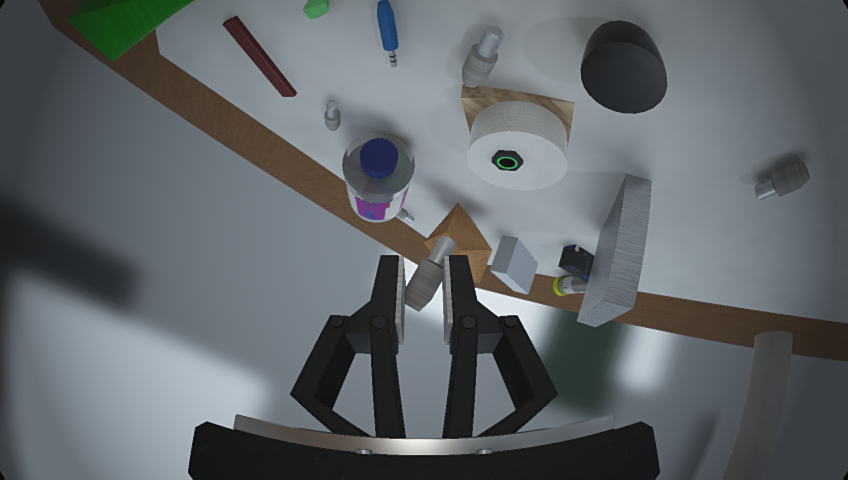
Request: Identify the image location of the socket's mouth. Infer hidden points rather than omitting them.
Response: (507, 162)
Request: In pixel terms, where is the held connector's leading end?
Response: (448, 239)
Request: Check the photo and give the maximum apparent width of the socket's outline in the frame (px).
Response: 16
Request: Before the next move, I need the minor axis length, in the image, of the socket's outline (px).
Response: 9
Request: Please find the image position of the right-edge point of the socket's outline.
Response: (515, 164)
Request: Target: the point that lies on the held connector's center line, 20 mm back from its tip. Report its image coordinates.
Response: (427, 278)
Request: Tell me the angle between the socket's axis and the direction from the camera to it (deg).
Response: 55
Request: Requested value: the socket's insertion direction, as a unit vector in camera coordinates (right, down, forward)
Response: [0.22, -0.93, 0.30]
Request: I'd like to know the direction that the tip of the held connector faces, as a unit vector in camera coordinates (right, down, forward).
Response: [0.49, -0.84, 0.22]
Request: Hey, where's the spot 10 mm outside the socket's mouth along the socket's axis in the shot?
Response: (505, 179)
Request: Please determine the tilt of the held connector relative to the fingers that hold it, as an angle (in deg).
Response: 39
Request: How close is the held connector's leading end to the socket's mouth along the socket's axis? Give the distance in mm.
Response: 45.8 mm
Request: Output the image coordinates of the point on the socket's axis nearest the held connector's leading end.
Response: (496, 247)
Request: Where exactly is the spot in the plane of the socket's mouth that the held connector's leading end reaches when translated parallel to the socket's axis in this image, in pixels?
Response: (465, 156)
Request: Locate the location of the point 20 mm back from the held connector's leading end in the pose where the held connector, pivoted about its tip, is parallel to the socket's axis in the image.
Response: (439, 282)
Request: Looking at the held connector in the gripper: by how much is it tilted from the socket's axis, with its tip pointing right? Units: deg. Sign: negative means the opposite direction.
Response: 17
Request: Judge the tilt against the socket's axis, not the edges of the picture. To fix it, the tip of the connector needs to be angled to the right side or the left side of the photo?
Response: It needs to be angled to the left side.
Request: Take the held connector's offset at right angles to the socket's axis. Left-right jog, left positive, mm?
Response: -21.6 mm
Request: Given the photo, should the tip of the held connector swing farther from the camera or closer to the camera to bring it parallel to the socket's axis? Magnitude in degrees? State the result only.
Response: 1 degree farther
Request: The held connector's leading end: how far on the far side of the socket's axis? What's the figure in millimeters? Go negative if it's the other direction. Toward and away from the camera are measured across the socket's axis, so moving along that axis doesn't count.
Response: 0.4
